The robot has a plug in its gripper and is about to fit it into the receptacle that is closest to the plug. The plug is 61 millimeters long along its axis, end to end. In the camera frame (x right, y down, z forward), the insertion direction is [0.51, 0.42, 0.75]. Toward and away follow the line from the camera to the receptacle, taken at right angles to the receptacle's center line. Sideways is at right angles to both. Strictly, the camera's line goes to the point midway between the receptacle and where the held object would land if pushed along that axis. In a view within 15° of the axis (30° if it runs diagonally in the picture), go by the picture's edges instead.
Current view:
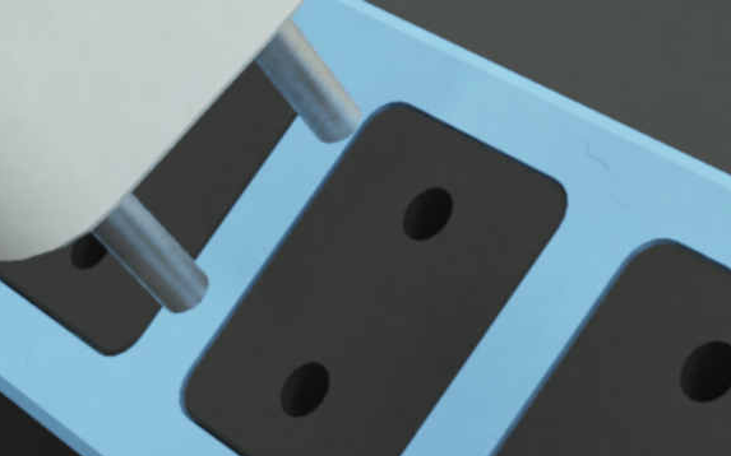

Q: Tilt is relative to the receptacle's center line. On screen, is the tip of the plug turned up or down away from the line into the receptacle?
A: down
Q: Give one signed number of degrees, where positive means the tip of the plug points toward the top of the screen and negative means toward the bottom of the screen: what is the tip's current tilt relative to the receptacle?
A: -9
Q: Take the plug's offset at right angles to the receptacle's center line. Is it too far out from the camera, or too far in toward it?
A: Too far in toward the camera, 2 mm.
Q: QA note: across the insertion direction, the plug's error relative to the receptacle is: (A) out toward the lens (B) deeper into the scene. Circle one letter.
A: A
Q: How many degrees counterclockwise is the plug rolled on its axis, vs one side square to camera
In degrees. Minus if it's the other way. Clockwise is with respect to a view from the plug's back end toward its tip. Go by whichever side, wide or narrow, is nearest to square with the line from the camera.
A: 12
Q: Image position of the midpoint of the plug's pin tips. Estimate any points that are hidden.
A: (265, 209)
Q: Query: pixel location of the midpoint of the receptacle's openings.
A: (366, 301)
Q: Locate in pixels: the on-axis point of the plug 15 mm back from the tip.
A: (168, 96)
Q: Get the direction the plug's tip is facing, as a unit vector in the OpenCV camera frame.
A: [0.41, 0.53, 0.74]
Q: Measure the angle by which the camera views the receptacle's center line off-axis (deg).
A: 46
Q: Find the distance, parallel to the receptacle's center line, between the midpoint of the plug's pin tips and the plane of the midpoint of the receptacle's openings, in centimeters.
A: 1.7 cm
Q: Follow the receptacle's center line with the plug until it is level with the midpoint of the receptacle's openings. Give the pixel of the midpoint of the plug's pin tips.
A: (382, 301)
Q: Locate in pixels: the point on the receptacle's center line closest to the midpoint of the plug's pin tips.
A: (249, 210)
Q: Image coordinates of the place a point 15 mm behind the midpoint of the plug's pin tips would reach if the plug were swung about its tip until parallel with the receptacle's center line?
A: (148, 118)
